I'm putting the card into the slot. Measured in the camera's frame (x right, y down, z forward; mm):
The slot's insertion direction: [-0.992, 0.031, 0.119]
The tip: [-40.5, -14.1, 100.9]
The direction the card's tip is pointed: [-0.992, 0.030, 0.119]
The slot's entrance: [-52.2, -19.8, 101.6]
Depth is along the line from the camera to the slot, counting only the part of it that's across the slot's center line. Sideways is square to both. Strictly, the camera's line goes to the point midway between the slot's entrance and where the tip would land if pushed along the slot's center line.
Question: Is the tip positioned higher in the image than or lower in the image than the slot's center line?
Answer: lower

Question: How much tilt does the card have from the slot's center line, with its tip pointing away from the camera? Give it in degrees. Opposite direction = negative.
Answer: 0

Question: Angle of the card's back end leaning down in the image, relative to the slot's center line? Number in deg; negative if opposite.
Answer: 0
